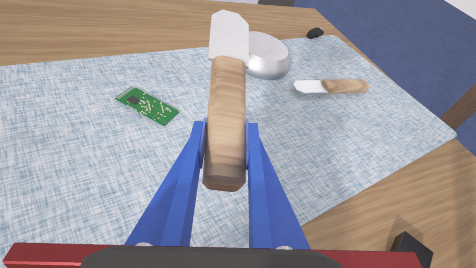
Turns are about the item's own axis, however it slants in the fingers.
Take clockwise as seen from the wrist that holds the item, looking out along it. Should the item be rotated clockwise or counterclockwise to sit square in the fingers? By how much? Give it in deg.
Counterclockwise, 15 degrees
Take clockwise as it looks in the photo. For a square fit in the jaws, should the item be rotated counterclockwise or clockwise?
Counterclockwise
